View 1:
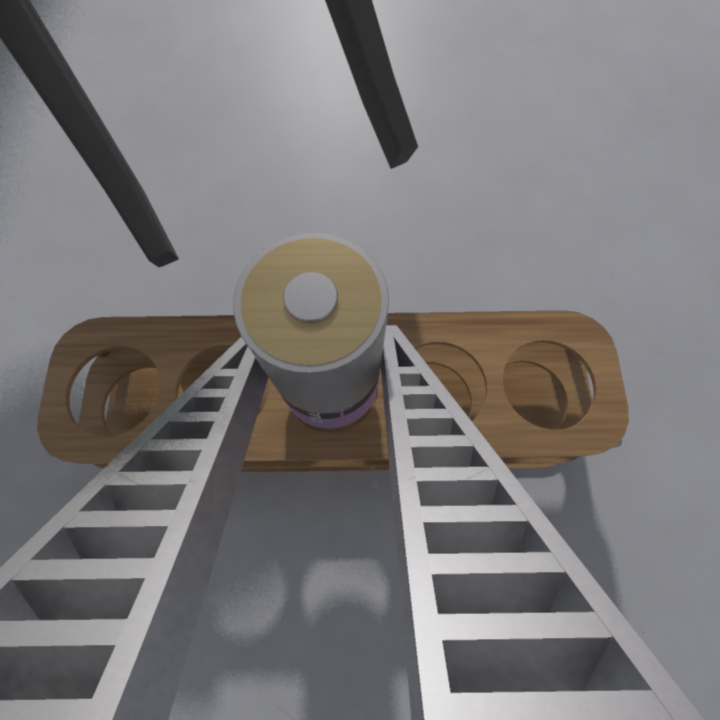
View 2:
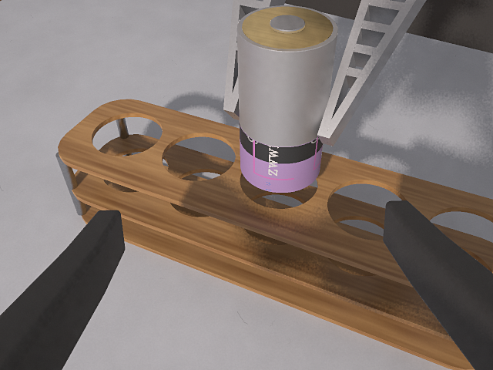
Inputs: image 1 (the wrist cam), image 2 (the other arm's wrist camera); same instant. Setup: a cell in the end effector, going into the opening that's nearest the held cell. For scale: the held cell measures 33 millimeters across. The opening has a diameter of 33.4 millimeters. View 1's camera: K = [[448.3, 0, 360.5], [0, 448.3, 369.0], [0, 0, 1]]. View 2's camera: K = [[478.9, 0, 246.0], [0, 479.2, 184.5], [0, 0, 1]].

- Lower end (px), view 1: (329, 380)
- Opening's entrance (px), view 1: (331, 386)
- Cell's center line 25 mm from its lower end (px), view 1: (324, 355)
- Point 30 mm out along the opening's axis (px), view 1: (325, 359)
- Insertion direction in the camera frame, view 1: [0.00, 0.31, 0.95]
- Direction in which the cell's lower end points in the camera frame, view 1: [0.00, 0.31, 0.95]
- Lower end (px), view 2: (280, 165)
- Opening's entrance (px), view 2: (279, 180)
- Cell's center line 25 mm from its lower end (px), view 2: (282, 116)
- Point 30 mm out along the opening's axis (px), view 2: (282, 123)
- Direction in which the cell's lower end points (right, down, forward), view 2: [0.01, 0.72, 0.70]
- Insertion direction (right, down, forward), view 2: [0.01, 0.72, 0.70]
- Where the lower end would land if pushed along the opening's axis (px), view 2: (279, 179)
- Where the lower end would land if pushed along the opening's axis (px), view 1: (331, 387)
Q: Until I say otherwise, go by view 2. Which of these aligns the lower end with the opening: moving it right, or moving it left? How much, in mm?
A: Left, 0.1 mm
